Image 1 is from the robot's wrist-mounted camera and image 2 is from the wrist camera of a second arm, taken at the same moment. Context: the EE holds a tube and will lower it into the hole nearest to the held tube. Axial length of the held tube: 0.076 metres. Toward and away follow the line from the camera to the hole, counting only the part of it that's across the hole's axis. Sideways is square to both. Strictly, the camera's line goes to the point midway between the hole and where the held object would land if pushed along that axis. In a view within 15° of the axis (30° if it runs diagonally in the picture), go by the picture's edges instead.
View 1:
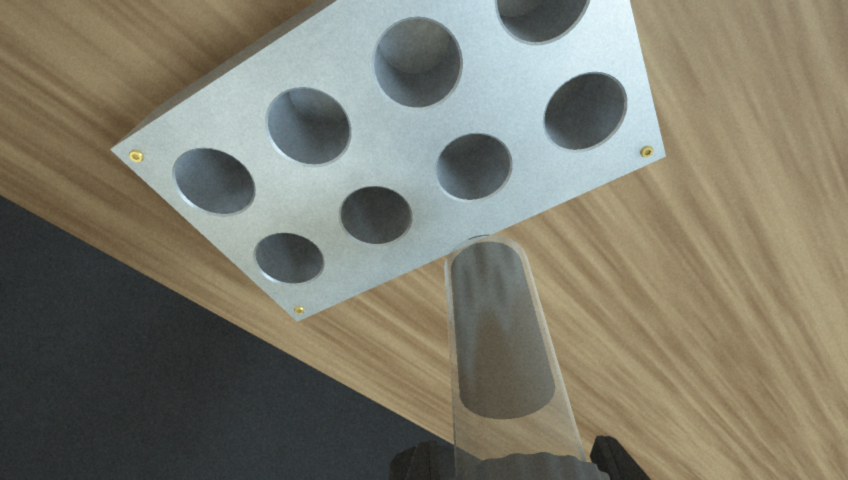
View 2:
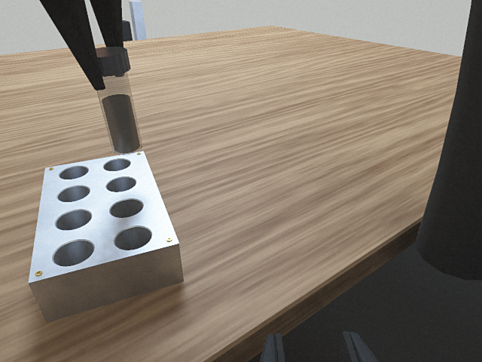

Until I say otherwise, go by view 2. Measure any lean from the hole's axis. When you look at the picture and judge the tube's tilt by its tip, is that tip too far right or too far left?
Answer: The tip is too far right.
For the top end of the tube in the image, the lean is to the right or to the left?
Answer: left
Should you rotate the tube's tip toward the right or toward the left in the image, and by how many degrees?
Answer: Toward the left, 2°
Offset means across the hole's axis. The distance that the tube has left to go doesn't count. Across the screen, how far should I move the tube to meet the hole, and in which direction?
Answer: 10.8 mm to the left
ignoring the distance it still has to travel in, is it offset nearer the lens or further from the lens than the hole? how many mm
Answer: nearer the lens, 6.0 mm
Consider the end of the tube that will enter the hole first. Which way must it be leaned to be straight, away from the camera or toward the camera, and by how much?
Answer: Toward the camera, 2°
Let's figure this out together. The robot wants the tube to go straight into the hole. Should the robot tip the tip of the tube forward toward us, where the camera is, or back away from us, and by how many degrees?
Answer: Forward toward us, 2 degrees.
